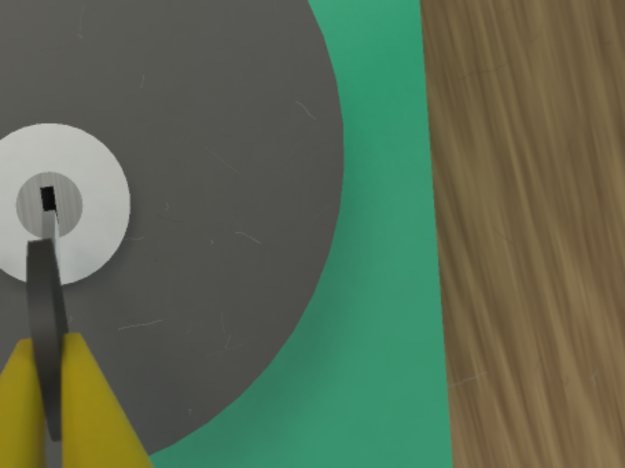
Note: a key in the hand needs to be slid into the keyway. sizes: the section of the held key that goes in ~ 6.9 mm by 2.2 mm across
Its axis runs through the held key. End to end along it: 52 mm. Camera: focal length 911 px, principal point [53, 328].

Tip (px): [51, 221]
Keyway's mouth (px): [49, 205]
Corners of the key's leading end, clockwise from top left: [44, 217], [56, 215], [58, 226], [45, 227]
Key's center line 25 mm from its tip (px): [52, 290]
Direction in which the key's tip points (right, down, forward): [-0.01, -0.52, 0.85]
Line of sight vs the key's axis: 24.9 deg
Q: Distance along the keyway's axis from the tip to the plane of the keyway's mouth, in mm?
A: Hard to tell when looking along the axis: roughly 10 to 29 mm. A look from the side would settle it.
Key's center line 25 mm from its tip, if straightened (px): [42, 231]
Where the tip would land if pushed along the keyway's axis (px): [55, 217]
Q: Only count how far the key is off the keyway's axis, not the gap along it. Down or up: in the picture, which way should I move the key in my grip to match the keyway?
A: up
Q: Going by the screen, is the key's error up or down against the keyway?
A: The error is down on the screen.
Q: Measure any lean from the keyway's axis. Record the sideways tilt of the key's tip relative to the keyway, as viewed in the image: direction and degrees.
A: Left, 3.1°
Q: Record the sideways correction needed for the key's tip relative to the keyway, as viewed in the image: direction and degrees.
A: Right, 3.1°
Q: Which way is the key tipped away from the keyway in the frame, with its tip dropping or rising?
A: rising
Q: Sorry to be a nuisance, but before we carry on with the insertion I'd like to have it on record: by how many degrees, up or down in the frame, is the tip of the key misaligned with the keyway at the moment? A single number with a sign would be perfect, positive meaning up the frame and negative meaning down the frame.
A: +21.6°
